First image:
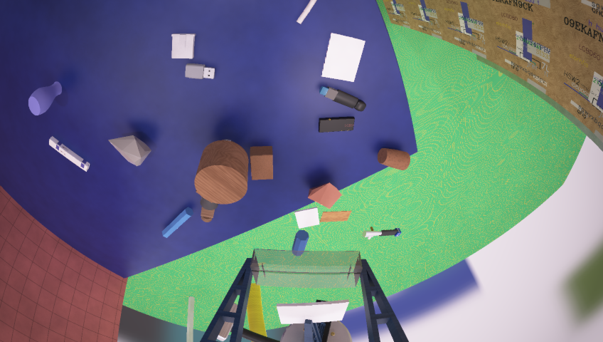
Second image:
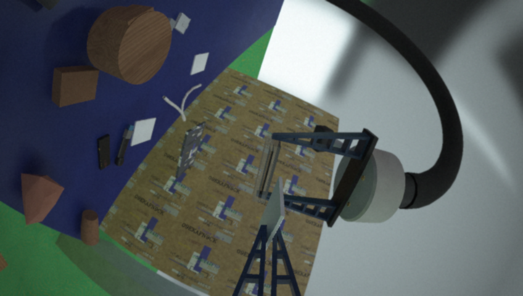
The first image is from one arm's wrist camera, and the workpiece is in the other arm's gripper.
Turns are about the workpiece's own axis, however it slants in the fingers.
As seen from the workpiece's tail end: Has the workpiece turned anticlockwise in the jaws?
no
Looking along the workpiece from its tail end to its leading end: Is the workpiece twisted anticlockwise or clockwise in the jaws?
clockwise
